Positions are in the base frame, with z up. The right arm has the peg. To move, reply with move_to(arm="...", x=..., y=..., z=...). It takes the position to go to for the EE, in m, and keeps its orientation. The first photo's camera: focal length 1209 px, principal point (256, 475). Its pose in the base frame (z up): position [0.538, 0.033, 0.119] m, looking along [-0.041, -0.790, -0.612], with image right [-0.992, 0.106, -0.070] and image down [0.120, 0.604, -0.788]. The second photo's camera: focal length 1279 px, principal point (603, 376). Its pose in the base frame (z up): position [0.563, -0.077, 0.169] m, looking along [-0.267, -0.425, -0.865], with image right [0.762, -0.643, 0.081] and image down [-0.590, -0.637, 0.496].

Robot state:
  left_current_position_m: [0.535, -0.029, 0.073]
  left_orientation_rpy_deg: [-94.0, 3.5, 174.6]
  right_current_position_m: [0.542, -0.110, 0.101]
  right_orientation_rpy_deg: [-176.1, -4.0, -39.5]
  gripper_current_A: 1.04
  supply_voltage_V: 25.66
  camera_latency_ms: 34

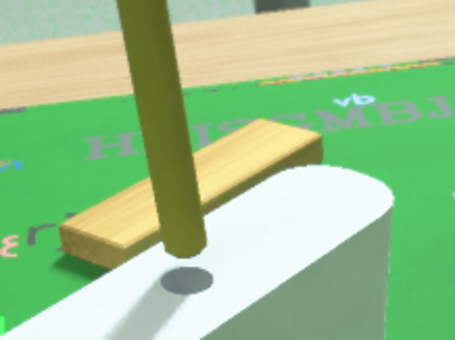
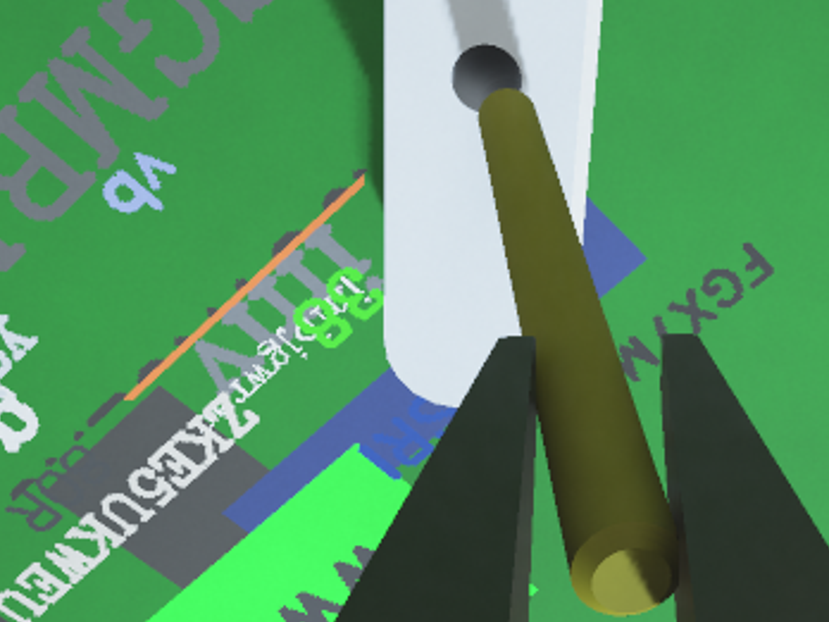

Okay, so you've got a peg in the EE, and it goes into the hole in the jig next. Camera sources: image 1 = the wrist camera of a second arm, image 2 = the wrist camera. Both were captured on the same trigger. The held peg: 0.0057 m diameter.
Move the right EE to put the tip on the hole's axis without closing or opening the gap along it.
move_to(arm="right", x=0.542, y=-0.107, z=0.101)

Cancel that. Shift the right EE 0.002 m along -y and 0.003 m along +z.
move_to(arm="right", x=0.542, y=-0.112, z=0.104)
